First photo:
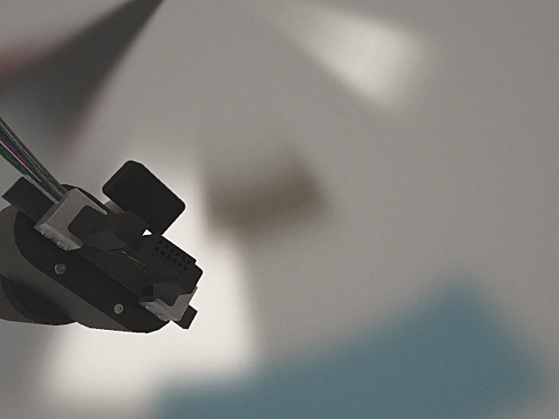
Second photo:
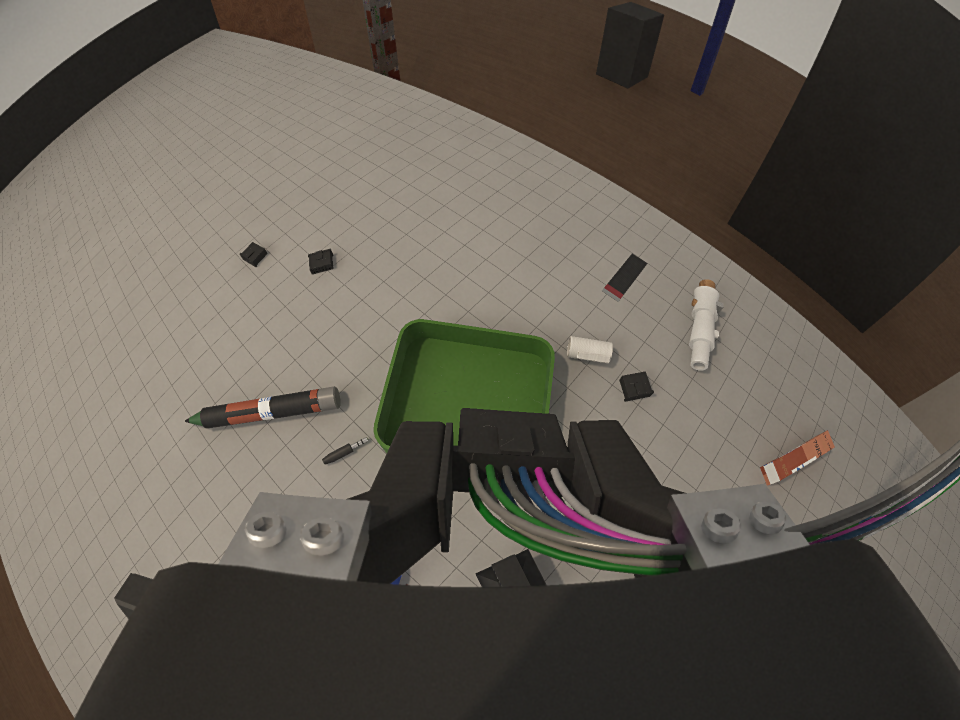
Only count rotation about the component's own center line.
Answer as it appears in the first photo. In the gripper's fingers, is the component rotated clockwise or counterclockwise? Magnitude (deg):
5° counterclockwise

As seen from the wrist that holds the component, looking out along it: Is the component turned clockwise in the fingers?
yes

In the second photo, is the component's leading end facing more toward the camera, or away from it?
away

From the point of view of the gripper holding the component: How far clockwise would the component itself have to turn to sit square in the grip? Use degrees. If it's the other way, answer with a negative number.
-5
